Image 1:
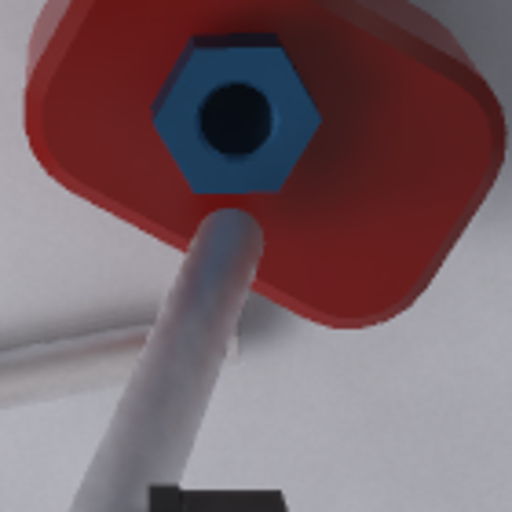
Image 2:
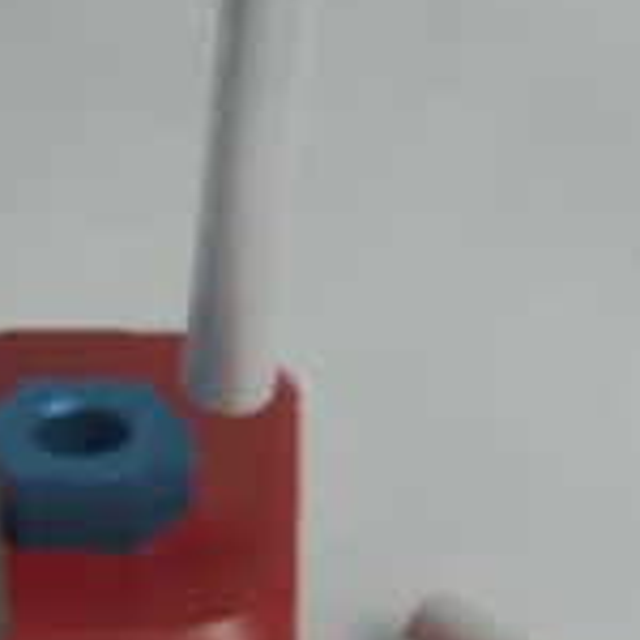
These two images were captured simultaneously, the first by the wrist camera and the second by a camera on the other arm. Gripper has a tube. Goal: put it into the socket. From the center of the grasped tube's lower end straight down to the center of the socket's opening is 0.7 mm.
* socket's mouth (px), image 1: [237, 121]
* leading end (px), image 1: [229, 241]
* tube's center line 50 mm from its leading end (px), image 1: [150, 435]
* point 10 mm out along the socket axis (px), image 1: [244, 149]
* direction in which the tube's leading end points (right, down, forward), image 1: [0.18, -0.41, 0.89]
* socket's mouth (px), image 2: [81, 428]
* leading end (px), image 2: [227, 384]
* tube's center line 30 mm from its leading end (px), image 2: [265, 38]
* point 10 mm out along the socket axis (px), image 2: [78, 303]
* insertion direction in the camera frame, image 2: [-0.08, 0.84, 0.54]
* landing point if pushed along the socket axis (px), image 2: [227, 393]
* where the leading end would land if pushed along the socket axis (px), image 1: [229, 239]
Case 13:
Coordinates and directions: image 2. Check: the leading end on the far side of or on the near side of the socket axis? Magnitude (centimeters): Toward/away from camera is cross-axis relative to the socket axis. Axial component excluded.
far side, 0.47 cm
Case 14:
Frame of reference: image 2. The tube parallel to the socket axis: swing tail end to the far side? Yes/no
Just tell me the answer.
yes
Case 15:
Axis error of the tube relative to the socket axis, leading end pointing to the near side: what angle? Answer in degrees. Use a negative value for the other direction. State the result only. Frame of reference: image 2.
-9
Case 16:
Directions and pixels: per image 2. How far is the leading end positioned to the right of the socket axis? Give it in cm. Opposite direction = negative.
1.03
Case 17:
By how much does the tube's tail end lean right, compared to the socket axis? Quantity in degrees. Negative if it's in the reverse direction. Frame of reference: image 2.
5
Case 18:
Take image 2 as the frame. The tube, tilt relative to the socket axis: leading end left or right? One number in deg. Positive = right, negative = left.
-5
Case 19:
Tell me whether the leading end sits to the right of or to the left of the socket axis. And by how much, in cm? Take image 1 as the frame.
left, 0.32 cm
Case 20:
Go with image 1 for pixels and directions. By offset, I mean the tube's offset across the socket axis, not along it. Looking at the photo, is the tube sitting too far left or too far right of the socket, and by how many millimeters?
Too far left, 3.2 mm
